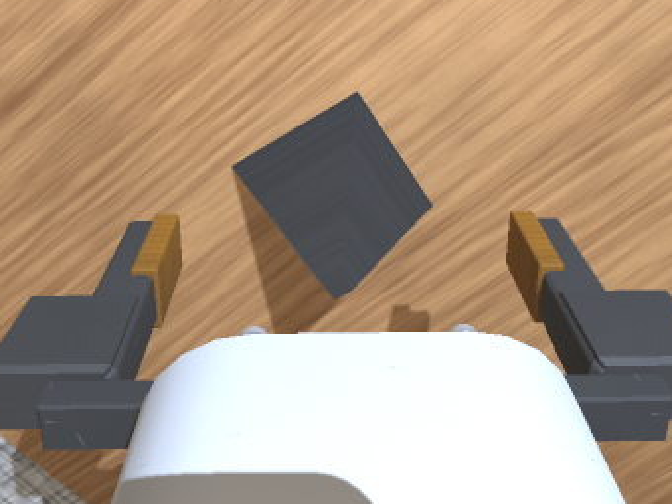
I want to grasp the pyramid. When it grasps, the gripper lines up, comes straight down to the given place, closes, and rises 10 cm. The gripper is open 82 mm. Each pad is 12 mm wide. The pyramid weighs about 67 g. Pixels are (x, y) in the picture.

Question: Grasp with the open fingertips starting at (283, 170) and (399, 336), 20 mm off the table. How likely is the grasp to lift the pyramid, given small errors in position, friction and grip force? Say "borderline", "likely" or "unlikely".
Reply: likely
